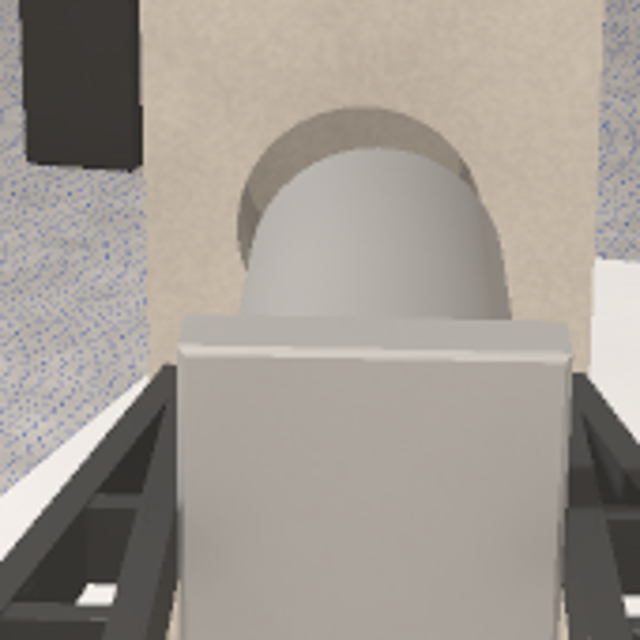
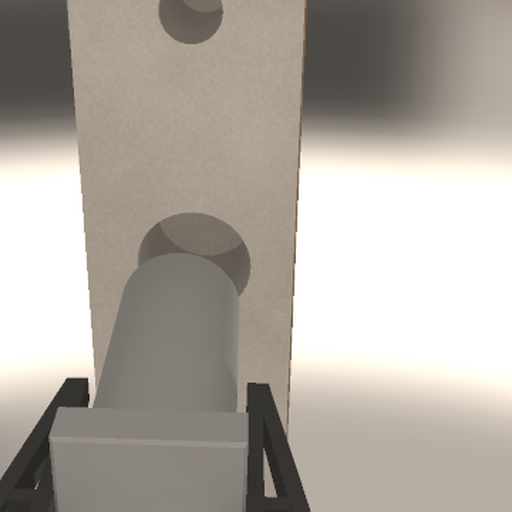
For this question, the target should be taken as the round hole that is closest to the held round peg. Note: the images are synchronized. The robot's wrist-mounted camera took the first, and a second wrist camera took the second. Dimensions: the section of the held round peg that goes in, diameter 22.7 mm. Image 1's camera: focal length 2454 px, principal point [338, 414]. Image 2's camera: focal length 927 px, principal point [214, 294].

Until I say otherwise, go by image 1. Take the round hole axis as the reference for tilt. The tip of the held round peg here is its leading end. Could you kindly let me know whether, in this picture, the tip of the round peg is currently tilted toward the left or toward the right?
The tip is tilted toward the right.
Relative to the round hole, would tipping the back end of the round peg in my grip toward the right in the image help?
Yes
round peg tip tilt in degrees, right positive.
2.5
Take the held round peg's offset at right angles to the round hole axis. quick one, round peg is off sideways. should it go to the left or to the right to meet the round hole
to the left
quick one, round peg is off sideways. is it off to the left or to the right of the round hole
to the right
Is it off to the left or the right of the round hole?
right
